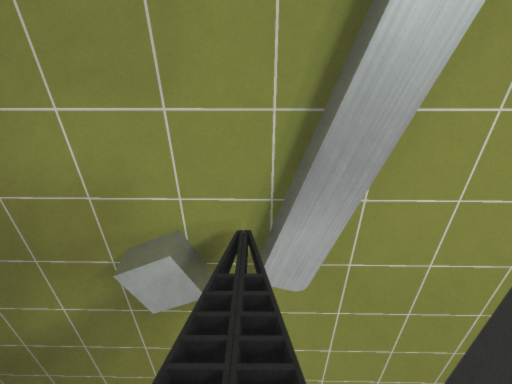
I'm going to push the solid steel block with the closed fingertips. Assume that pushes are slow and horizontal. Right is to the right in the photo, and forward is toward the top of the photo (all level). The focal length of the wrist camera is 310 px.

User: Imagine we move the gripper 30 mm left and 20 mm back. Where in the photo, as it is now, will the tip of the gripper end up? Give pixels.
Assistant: (182, 267)

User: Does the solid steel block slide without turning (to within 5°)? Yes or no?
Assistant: Yes

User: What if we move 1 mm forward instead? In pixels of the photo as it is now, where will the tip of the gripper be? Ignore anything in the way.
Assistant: (244, 234)

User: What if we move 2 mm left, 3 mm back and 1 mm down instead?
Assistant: (239, 239)

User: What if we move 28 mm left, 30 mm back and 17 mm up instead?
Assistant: (181, 310)
